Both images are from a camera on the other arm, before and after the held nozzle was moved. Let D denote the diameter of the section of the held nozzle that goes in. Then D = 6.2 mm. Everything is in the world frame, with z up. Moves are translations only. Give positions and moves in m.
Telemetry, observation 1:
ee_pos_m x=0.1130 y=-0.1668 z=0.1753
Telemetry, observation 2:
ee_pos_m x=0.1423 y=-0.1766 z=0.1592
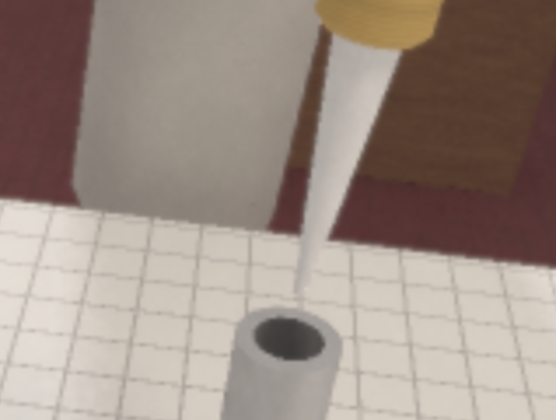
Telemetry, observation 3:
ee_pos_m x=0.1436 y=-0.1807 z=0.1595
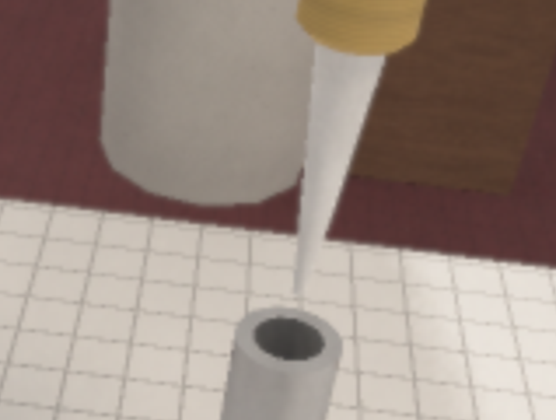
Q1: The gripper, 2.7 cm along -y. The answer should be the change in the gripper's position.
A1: x=0.0000 y=-0.0270 z=0.0000
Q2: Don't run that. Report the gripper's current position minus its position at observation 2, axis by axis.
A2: x=0.0013 y=-0.0041 z=0.0003
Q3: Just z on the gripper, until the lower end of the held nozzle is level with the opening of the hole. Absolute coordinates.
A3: x=0.1436 y=-0.1807 z=0.1537
